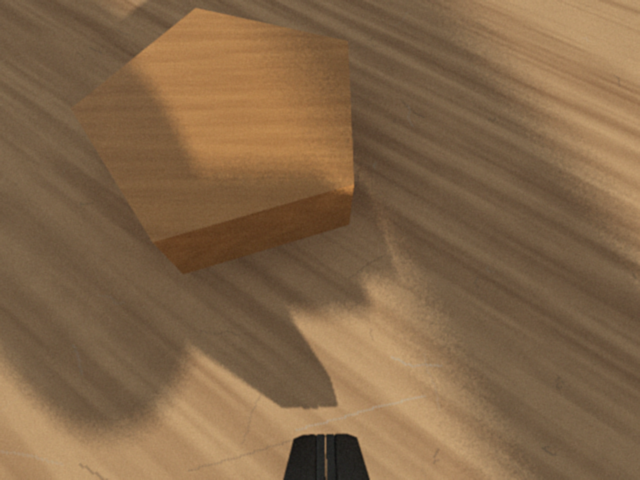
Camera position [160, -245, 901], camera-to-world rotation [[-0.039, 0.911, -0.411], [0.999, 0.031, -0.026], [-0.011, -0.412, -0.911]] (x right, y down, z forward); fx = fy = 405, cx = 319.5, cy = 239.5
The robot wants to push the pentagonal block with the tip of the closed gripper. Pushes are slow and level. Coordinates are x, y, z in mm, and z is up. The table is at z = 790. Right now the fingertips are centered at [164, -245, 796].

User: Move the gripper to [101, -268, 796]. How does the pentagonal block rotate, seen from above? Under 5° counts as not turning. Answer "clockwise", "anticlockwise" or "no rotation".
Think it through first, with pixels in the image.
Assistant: The push goes from [325, 438] to [254, 203].
In the image, it goes mostly up.
The center of mass is at [233, 133]. Projected to the push's height, it's at [237, 145].
The push's line passes through the center of mass.
Pushing up, through the center of mass, slides it with almost no turn.
Answer: no rotation
